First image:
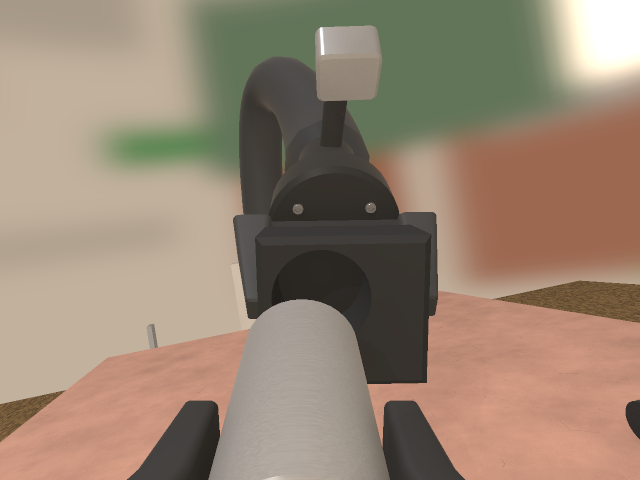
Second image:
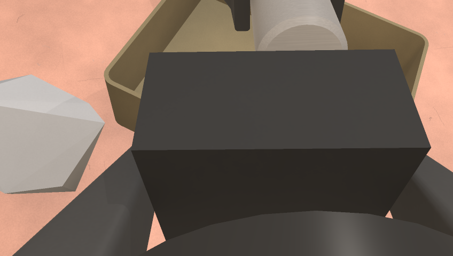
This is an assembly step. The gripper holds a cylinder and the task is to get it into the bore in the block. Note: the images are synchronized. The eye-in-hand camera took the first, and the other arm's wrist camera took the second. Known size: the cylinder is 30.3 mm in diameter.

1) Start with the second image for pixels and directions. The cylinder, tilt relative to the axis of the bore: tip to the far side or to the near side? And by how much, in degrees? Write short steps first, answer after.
Tip at [302, 60]
30 mm back along its center line: [291, 15]
If it were straight, that would be at [293, 5]
The difference has a component of 8.6 px to the far side
At about 2.2 px/mm, that's 8.6 / 2.2 = 3.9 mm
Its tail end leans asin(3.9 / 30) = 7° that way, so its tip points to the near side
So: 7 degrees to the near side
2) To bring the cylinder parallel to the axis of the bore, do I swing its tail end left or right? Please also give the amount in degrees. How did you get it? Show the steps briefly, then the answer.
Tip at [302, 60]
30 mm back along its center line: [291, 15]
If it were straight, that would be at [293, 5]
The difference has a component of 3.9 px left
At about 2.69 px/mm, that's 3.9 / 2.69 = 1.4 mm
Its tail end leans asin(1.4 / 30) = 3° that way, so its tip points right
So: 3 degrees right
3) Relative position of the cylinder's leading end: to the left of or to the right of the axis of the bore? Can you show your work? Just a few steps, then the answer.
Tip at [302, 60], bore at [292, 101]
Gap along the axis ≈ 23.4 mm
Pushed straight in, it lands at [310, 115]
Its miss has a component of 16.0 px right
Scale that way ≈ 3.54 px/mm
Offset = 16.0 / 3.54 = 4.5 mm
So: Right
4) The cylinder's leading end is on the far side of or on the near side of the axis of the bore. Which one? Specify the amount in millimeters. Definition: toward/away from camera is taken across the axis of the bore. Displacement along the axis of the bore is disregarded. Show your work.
The second image: tip at [302, 60], bore at [292, 101]
The first image: tip at [301, 346], bore at [321, 299]
Let g be the gap along the axis, d the offset away from the second image's camera, and s the offset to the right in the second image
s ≈ 4.5 mm
In the second image it looks 12.8 mm out along the axis: 0.75 g - 0.66 d + 0.02 s = 12.8
In the first image it looks 12.6 mm out along the axis: 0.29 g + 0.92 d - 0.24 s = 12.6
Solving: g = 23.5 mm, d = 7.5 mm
So: 7.5 mm to the far side
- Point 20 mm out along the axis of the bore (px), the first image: [322, 320]
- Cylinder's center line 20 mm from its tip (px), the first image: [300, 394]
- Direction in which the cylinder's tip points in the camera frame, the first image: [-0.03, -0.29, 0.96]
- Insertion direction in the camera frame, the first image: [-0.01, -0.16, 0.99]
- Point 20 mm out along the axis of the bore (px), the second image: [286, 53]
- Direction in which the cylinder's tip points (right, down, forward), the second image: [0.01, 0.70, -0.71]
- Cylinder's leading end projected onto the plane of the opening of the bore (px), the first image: [303, 317]
